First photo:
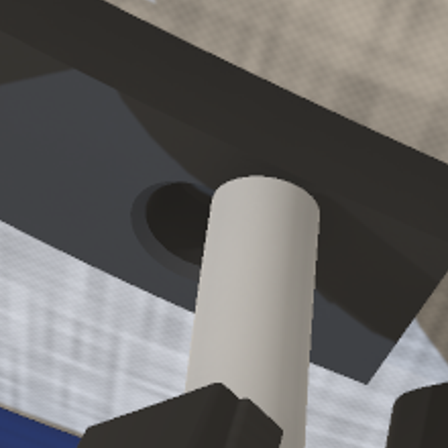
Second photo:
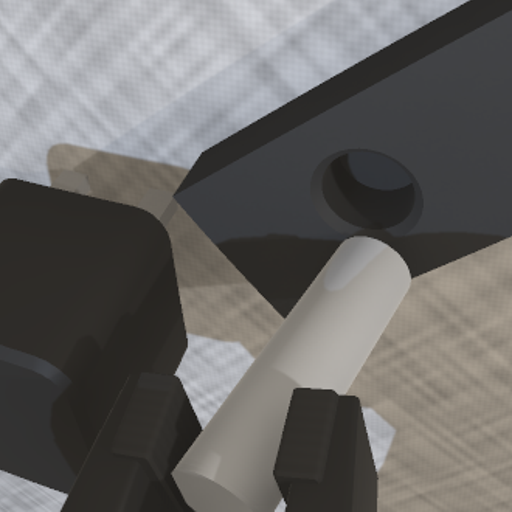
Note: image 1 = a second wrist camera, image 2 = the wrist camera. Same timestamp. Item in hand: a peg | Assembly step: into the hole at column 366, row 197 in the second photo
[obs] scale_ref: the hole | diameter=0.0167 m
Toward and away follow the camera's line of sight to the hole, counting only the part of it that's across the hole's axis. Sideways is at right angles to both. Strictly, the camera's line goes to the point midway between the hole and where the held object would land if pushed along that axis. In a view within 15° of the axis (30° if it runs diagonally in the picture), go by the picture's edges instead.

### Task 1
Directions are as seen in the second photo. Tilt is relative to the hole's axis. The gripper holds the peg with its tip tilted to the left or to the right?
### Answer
The tip is tilted to the right.
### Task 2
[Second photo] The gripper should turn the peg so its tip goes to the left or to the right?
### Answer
So the tip goes to the left.
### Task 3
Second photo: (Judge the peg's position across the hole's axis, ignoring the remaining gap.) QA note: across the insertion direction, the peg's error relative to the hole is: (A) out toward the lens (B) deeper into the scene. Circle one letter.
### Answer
B
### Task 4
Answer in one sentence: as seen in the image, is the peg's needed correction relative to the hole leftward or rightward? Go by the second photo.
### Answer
Its needed correction is leftward.
